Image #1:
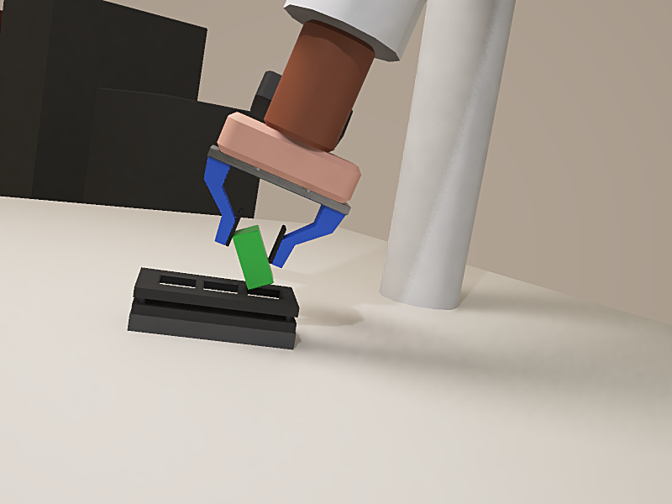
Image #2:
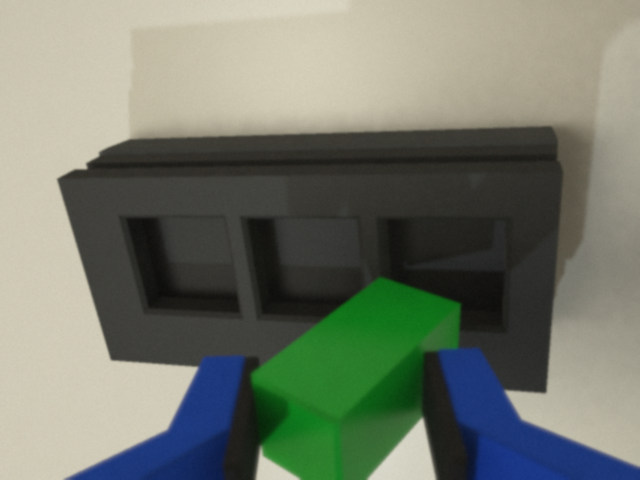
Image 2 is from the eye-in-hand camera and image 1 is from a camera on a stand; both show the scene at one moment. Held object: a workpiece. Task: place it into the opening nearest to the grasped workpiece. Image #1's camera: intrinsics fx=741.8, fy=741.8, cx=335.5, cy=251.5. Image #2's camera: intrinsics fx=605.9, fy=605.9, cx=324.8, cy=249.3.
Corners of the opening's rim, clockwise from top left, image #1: [246, 284], [280, 289], [283, 299], [248, 294]
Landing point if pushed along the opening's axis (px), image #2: [423, 306]
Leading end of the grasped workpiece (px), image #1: [261, 283]
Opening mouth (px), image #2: [443, 275]
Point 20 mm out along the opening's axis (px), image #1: [269, 263]
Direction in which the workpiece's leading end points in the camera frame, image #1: [0.25, 0.93, 0.27]
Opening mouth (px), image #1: [264, 291]
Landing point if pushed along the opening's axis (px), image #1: [259, 294]
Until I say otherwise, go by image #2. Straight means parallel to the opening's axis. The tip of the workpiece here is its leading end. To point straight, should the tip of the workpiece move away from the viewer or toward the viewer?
away
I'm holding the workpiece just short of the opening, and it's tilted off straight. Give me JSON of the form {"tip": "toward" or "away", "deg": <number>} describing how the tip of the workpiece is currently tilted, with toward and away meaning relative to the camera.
{"tip": "toward", "deg": 4.8}
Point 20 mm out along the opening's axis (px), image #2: [435, 331]
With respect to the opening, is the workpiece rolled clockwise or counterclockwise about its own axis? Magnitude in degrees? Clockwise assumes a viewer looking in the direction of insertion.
3.1° clockwise
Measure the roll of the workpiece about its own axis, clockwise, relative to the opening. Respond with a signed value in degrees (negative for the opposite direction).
3.1
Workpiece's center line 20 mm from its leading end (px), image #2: [359, 381]
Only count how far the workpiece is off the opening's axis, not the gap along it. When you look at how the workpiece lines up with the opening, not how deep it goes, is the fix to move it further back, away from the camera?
No
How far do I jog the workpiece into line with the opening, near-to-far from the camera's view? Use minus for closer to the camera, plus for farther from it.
-7.7 mm
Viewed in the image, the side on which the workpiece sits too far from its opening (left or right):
Left
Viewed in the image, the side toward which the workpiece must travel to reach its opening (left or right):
Right
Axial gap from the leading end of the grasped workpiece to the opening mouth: 7.6 mm
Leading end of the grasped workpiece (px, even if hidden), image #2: [419, 326]
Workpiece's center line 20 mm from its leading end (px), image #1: [252, 255]
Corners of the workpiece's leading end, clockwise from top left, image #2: [385, 279], [458, 304], [454, 373], [386, 345]
